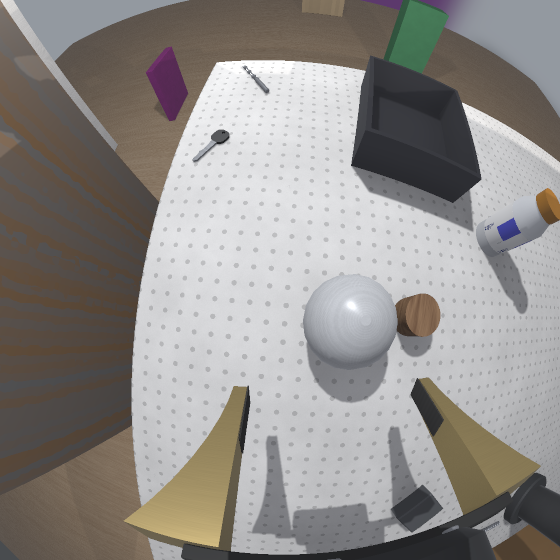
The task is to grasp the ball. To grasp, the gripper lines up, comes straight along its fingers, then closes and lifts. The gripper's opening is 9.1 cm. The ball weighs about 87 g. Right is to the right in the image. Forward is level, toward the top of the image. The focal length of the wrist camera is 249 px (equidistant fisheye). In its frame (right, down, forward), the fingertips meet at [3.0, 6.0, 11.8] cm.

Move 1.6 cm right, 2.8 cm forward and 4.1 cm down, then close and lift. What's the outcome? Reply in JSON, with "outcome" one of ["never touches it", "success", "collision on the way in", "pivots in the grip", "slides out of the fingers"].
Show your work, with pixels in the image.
Open fingertips: [281, 338] and [405, 334]
Their height above the table: 3.1 cm
Way in: clear.
The fingers overlap it by 2.8 cm from their tips.
Width at the pads: 6.3 cm
Once gripped, the pads press on it about 15° from head-on.
Weight: about 87 g
Center of mass: [350, 322]
The pads can hold that.
Answer: {"outcome": "success"}
